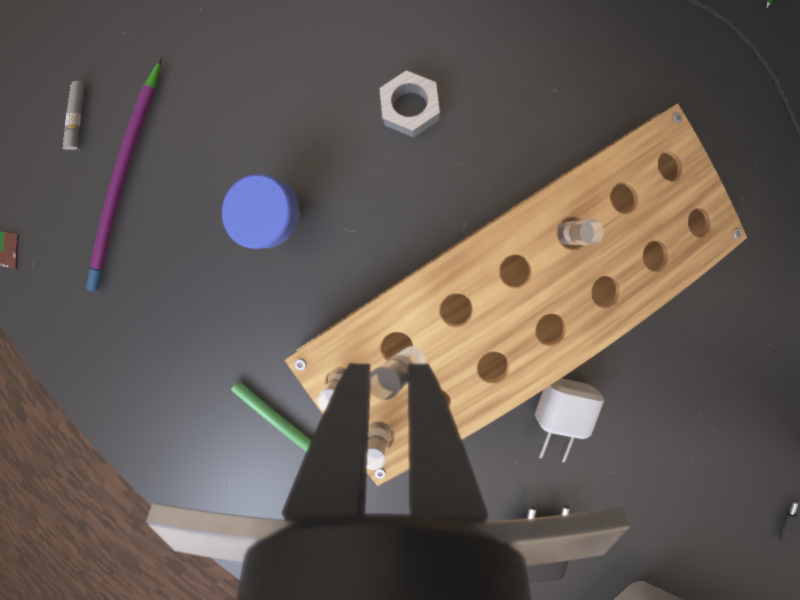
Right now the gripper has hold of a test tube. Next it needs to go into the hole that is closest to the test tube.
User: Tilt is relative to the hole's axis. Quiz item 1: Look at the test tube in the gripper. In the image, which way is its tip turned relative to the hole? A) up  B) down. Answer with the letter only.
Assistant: B
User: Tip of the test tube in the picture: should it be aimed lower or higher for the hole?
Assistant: higher
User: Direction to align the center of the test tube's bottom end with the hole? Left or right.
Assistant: left
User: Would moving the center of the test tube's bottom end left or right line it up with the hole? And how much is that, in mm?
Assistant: left, 8 mm
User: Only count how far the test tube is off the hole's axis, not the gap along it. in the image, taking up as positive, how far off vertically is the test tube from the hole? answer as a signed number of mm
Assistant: +1 mm
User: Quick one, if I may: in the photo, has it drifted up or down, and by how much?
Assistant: Up, 1 mm
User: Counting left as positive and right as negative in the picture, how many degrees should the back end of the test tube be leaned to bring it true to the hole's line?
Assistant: -10°
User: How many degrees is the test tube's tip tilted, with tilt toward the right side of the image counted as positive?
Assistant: 10°
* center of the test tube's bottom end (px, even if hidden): (413, 358)
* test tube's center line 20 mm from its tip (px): (401, 368)
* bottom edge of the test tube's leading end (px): (412, 370)
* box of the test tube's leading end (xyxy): [401, 347, 424, 370]
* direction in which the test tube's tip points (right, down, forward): [0.23, -0.04, 0.97]
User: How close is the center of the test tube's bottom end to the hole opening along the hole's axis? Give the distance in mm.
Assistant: Can't tell exactly when looking along the axis: about 12 to 32 mm. A look from the side would settle it.
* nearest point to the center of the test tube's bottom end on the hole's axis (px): (393, 361)
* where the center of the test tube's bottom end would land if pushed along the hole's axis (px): (414, 345)
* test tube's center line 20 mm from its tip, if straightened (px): (411, 374)
